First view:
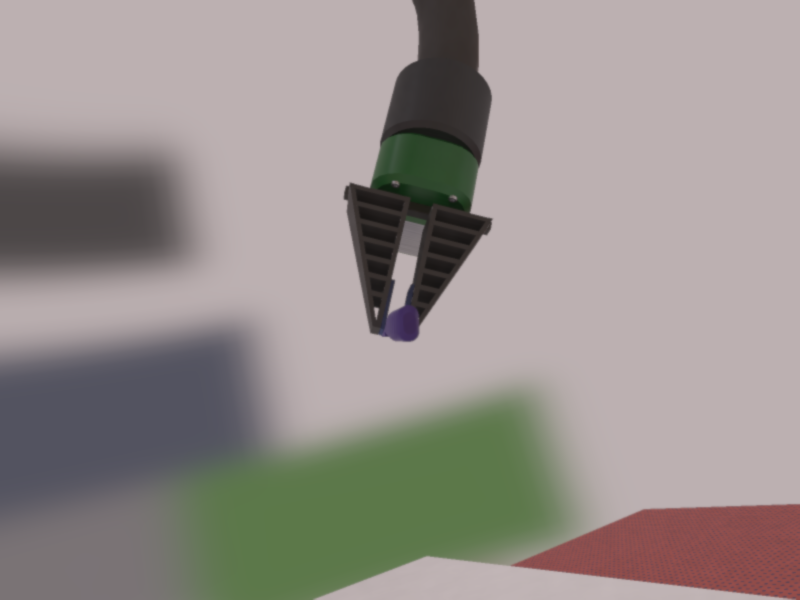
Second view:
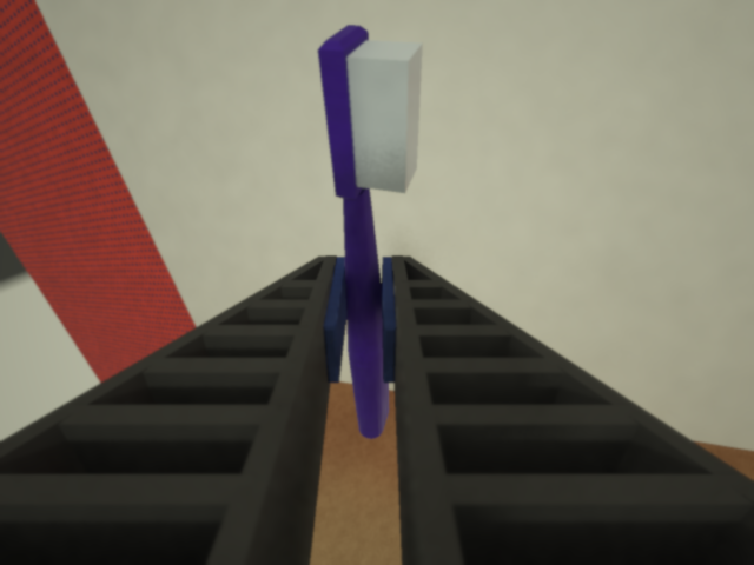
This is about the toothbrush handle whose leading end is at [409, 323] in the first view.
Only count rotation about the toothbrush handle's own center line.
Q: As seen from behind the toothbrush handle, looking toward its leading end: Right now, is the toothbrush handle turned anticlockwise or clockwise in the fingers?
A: clockwise
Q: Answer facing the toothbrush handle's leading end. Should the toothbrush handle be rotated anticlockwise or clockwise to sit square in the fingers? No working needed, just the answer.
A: clockwise
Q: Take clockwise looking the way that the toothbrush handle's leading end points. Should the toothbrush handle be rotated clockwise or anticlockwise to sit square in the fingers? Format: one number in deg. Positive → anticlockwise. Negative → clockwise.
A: 17
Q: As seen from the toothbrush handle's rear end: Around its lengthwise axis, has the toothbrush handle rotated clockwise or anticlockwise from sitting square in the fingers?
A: clockwise
